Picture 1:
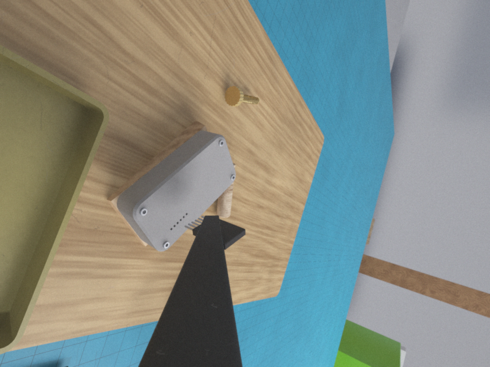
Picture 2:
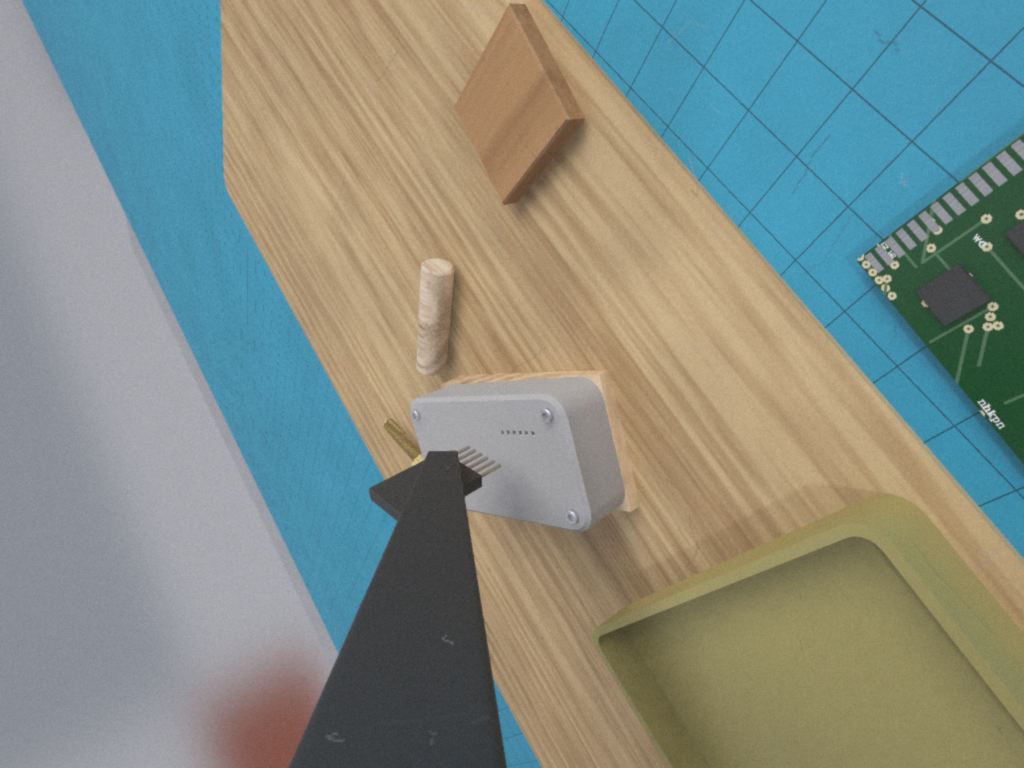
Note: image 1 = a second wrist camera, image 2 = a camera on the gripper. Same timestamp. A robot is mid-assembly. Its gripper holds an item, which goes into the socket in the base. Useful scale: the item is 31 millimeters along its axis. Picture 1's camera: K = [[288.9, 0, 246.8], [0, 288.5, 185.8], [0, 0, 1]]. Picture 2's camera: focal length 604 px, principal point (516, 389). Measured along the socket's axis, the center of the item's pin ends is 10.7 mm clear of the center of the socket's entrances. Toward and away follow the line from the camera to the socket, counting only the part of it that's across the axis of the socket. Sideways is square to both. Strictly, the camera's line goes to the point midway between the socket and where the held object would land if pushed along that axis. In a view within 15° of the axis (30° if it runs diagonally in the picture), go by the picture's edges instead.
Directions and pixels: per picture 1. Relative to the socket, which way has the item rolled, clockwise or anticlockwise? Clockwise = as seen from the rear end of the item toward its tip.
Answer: Clockwise
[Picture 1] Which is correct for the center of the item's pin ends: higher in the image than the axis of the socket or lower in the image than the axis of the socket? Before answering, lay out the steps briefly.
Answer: Tip at (193, 221), socket at (179, 221)
Gap along the axis ≈ 10.7 mm
Pushed straight in, it lands at (181, 214)
Its miss has a component of 6.7 px toward the top of the picture
Scale that way ≈ 1.73 px/mm
Offset = 6.7 / 1.73 = 3.9 mm
Answer: Higher
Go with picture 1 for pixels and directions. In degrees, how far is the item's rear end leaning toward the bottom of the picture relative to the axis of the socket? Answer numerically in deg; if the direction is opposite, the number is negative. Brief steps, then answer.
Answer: Tip at (193, 221)
30 mm back along its center line: (234, 238)
If it were straight, that would be at (233, 241)
The difference has a component of 3.1 px toward the top of the picture
At about 2.0 px/mm, that's 3.1 / 2.0 = 1.6 mm
Its rear end leans asin(1.6 / 30) = 3° that way, so its tip points toward the bottom of the picture
Answer: -3
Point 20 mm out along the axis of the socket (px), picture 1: (202, 234)
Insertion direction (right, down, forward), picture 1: [-0.78, -0.28, 0.56]
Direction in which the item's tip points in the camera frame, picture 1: [-0.79, -0.22, 0.57]
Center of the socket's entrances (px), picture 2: (517, 433)
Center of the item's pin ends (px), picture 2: (484, 455)
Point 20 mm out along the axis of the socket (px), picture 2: (462, 460)
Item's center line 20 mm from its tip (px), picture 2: (424, 488)
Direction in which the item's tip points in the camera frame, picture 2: [0.72, -0.34, 0.60]
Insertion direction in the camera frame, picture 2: [0.70, -0.30, 0.64]
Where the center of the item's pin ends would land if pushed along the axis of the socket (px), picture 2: (512, 441)
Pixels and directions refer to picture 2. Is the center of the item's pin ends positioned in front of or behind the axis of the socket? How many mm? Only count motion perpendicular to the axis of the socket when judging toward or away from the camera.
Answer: 3.7 mm behind
